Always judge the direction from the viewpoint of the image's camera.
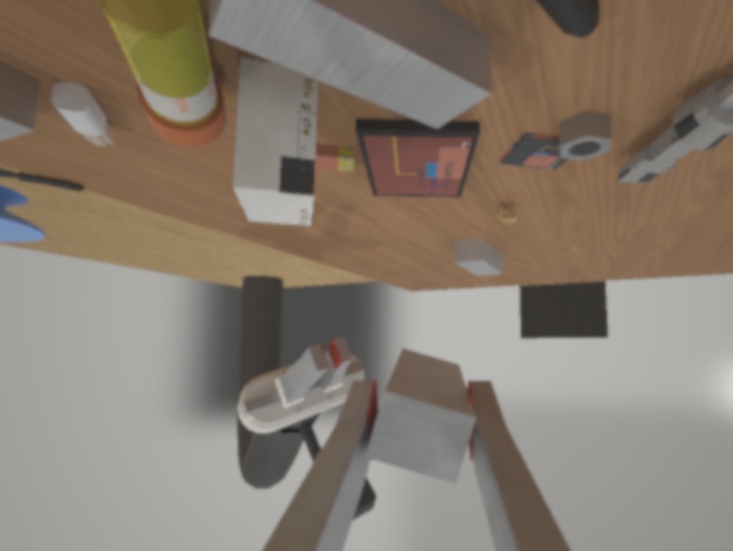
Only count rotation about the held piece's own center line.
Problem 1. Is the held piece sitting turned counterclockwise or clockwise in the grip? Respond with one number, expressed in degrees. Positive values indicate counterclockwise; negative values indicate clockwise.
-16
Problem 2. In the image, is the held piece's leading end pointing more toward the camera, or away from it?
away
